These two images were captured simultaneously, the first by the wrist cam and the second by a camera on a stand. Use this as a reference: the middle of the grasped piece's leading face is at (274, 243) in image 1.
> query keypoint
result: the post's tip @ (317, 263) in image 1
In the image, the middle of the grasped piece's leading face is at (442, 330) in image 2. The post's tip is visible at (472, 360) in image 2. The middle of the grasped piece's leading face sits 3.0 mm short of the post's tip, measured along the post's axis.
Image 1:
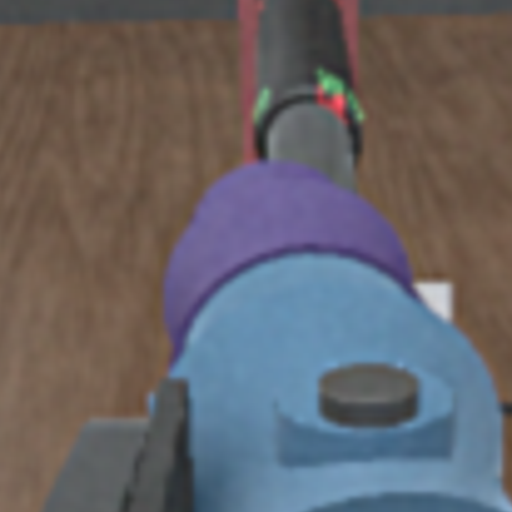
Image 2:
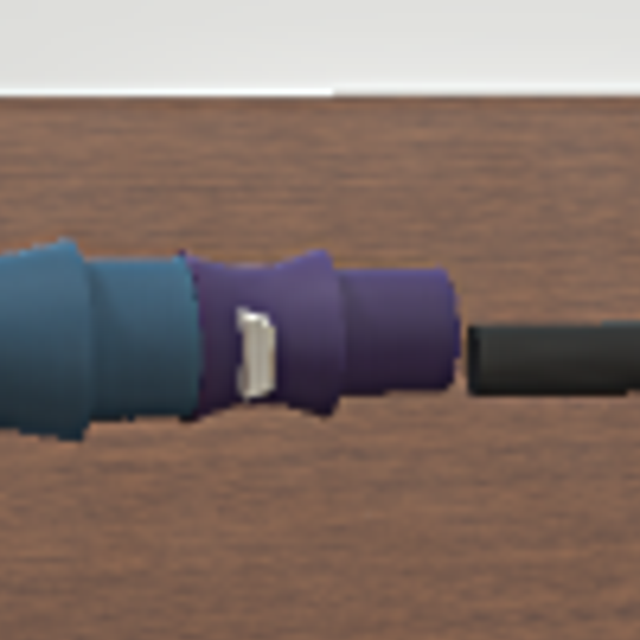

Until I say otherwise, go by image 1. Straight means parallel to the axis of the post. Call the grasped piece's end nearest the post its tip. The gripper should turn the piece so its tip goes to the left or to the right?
So the tip goes to the right.
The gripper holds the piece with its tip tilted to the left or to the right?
The tip is tilted to the left.
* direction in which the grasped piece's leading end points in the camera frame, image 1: [-0.12, -0.44, 0.89]
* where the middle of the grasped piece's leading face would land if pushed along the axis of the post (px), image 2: (466, 329)
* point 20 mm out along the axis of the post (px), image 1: (323, 341)
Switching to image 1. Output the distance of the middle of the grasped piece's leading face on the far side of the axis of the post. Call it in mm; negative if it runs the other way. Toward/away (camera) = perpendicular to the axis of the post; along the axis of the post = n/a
-3.0
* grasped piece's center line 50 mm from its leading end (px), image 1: (334, 476)
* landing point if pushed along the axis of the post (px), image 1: (274, 233)
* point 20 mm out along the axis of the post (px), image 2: (311, 362)
